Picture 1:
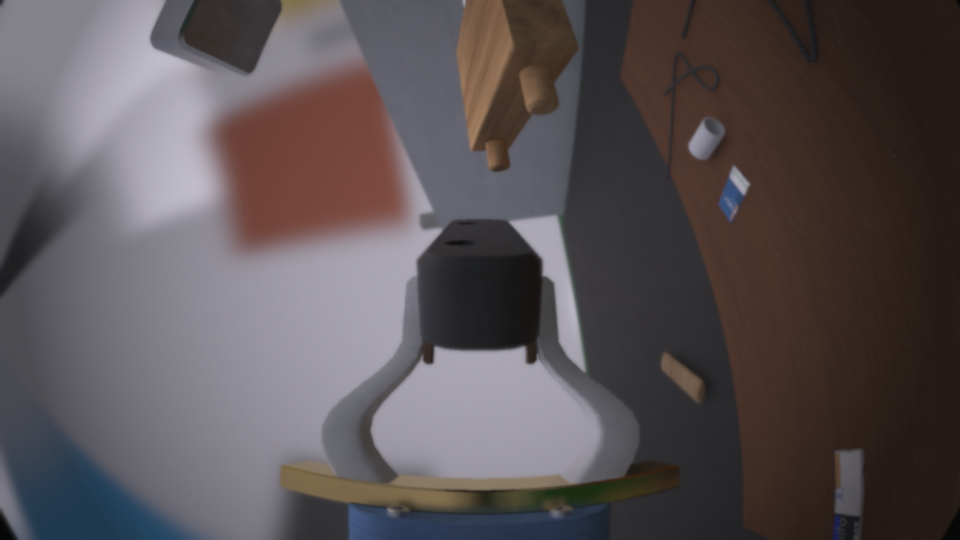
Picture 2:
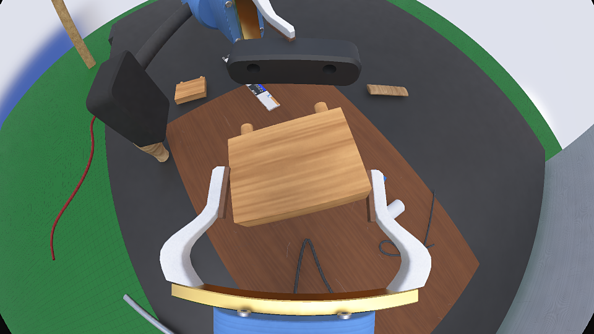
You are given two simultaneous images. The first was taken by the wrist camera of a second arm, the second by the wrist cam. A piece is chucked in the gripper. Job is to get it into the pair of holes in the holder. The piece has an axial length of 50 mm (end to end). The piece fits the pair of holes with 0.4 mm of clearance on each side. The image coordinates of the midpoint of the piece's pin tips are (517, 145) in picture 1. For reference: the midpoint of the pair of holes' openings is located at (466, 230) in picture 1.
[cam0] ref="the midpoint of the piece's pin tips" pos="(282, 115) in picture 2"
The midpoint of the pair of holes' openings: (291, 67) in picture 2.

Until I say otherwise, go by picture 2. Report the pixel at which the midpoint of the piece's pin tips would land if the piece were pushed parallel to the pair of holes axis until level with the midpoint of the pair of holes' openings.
(284, 83)
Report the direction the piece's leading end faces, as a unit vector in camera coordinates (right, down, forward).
[-0.20, -0.87, 0.45]
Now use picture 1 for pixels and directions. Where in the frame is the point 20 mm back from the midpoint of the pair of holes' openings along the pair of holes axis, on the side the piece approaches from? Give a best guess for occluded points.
(465, 153)
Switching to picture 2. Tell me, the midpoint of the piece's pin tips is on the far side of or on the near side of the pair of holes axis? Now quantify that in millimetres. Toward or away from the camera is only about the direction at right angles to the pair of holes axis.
13 mm to the far side
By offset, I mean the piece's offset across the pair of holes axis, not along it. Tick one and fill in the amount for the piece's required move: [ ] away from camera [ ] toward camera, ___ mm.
Toward camera, 13 mm
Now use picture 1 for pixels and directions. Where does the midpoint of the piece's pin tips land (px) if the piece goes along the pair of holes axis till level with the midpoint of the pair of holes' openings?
(516, 232)
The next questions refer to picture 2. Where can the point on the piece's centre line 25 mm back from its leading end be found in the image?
(291, 157)
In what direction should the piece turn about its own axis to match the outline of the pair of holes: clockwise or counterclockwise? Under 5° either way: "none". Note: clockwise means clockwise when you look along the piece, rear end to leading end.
Clockwise
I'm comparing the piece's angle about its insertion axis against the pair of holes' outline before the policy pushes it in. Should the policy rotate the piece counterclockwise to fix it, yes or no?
No.
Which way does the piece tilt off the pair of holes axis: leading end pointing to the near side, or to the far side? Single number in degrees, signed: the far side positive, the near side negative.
9
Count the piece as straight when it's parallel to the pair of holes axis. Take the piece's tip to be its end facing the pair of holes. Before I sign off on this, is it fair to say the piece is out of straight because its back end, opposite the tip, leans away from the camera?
No
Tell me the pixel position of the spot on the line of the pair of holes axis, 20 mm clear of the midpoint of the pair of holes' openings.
(289, 98)
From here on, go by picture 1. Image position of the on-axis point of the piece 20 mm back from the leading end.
(504, 77)
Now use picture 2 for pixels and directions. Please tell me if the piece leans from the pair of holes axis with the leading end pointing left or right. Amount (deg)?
12° left
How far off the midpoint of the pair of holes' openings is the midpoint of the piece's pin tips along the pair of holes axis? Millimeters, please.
22 mm
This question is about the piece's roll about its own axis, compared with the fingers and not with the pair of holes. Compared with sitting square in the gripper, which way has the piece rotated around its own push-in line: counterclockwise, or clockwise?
It has rotated counterclockwise, by 11 degrees.
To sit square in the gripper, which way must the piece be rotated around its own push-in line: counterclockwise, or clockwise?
It must be rotated clockwise, by 11 degrees.
